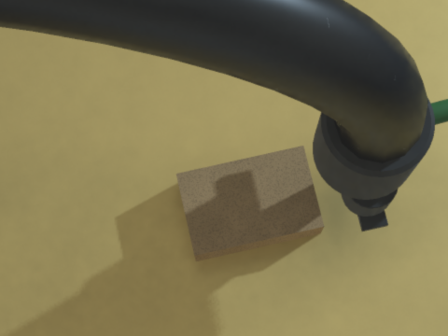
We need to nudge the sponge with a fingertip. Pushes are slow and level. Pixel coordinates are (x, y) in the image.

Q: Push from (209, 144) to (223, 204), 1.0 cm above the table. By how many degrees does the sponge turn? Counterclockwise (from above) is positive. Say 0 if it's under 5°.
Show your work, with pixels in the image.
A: In the image, it goes mostly down.
The center of mass is at (249, 204).
The push's line passes left of the center of mass.
Pushing down, left of the center of mass, turns it counterclockwise.
Answer: 22
